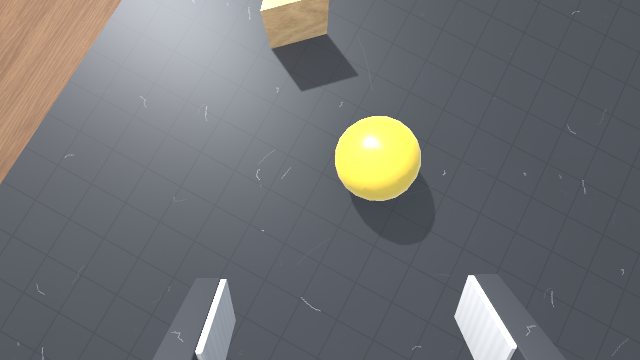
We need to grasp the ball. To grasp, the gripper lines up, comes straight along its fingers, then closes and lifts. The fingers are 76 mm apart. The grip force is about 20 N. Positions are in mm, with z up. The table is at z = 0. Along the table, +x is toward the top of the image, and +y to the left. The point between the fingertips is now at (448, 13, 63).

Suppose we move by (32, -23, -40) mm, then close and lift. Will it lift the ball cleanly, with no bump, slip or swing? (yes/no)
no

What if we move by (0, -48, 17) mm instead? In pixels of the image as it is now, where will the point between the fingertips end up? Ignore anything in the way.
(526, 314)

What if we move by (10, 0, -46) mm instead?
(336, 250)

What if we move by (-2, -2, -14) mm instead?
(348, 291)
